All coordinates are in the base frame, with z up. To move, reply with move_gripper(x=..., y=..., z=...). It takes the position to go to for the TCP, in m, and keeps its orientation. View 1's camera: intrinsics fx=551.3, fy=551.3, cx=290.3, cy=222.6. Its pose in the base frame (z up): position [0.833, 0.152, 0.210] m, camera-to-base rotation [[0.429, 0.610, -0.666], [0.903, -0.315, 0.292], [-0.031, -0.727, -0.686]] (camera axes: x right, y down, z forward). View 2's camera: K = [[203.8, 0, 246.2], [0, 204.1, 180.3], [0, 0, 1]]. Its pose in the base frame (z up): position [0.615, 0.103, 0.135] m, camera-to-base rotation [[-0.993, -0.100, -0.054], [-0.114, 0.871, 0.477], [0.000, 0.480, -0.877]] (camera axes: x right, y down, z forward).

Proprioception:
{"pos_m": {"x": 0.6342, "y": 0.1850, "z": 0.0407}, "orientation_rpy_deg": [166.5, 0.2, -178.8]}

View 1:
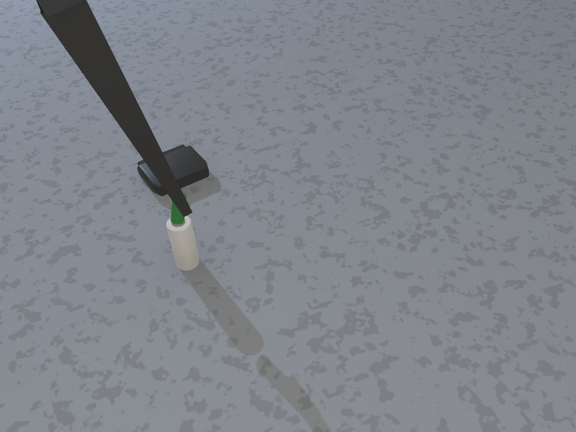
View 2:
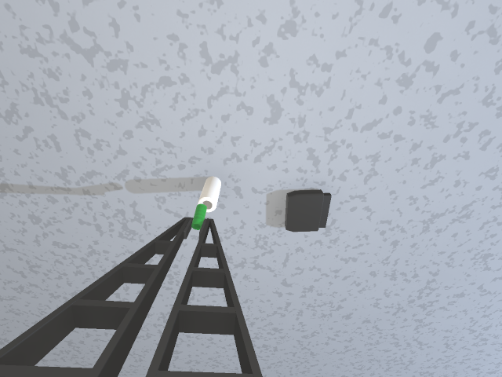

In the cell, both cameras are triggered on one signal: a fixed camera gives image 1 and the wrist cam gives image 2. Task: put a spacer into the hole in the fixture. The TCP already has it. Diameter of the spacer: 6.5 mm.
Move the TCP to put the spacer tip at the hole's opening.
move_gripper(x=0.6316, y=0.1857, z=0.0370)
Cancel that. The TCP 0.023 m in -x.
move_gripper(x=0.6112, y=0.1850, z=0.0407)
